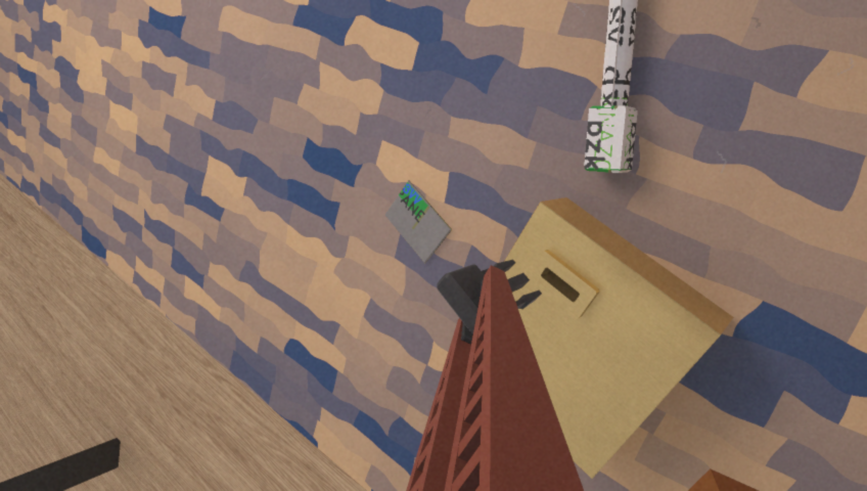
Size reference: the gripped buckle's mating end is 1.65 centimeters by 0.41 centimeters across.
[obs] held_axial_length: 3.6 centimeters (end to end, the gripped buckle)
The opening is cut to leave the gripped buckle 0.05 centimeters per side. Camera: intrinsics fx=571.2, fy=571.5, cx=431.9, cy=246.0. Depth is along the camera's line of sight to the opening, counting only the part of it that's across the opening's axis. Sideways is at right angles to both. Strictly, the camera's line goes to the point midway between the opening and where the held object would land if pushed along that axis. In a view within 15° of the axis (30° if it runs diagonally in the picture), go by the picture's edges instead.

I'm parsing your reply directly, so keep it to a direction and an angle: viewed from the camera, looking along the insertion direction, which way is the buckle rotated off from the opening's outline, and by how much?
clockwise 11°
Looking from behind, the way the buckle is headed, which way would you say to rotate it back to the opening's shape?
Counterclockwise.
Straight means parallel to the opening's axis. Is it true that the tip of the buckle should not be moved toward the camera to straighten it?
Yes
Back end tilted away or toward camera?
away
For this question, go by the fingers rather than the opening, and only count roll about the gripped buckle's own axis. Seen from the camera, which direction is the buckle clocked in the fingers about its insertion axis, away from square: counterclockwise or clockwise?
clockwise
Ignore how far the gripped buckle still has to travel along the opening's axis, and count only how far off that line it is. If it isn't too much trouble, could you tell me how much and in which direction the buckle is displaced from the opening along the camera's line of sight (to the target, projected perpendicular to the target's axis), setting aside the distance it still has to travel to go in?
11 mm toward the camera
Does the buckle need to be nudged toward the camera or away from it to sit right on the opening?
Away from it
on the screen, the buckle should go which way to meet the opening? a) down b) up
a
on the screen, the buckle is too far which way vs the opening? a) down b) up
b
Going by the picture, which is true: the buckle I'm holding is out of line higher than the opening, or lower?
higher
